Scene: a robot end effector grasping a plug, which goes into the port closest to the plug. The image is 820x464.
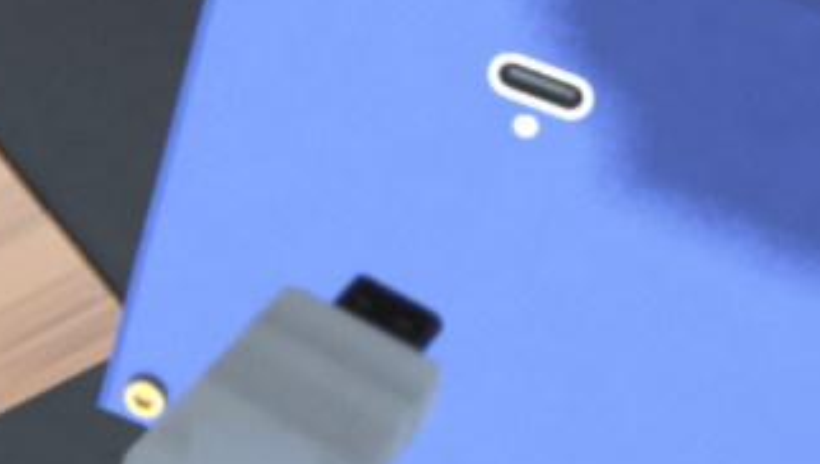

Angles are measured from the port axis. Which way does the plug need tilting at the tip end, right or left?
Left
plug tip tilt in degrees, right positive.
10
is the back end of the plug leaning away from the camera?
yes
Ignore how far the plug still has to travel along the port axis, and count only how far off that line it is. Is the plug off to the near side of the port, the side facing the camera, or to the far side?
far
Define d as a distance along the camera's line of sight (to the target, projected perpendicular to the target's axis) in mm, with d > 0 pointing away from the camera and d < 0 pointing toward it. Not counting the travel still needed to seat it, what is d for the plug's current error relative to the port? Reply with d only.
2.9
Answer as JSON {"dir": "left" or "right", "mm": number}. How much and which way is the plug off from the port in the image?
{"dir": "left", "mm": 3.3}
